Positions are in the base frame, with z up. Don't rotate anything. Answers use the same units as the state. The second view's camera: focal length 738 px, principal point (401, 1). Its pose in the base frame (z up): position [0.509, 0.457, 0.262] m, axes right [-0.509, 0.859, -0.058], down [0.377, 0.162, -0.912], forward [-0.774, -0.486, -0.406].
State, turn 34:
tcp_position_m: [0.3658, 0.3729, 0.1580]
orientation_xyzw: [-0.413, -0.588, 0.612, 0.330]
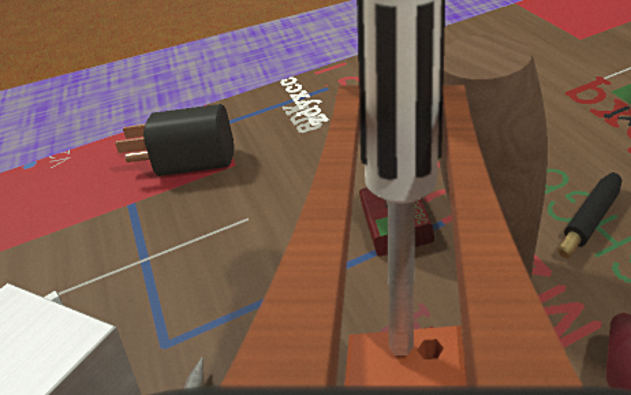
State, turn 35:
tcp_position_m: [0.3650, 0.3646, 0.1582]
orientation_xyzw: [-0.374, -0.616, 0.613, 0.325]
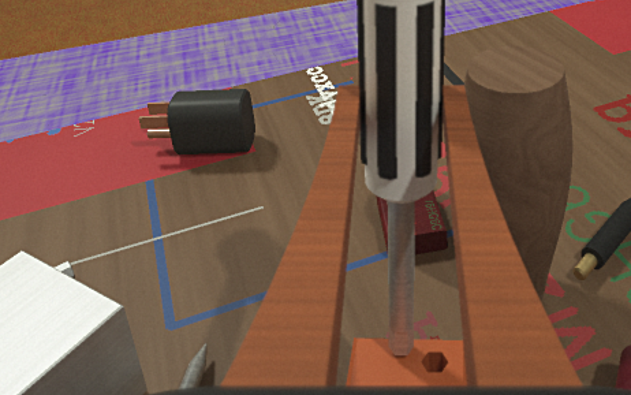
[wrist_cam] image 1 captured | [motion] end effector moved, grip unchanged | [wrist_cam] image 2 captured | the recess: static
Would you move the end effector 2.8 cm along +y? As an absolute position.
[0.3650, 0.3926, 0.1582]
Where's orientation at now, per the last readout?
[-0.374, -0.616, 0.613, 0.325]
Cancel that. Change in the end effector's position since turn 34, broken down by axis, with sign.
[-0.0008, -0.0083, 0.0002]
